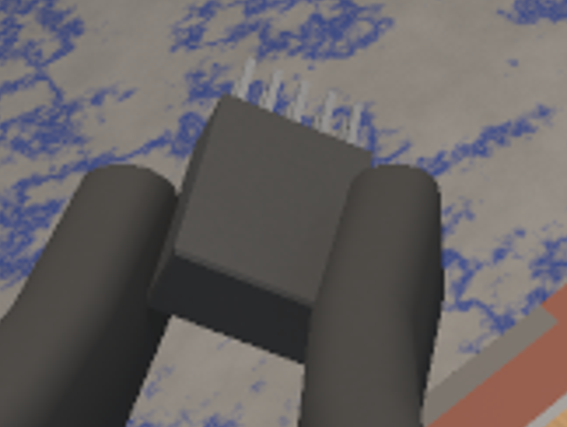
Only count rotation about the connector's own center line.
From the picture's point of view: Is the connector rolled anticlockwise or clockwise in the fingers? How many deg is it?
clockwise, 29 deg
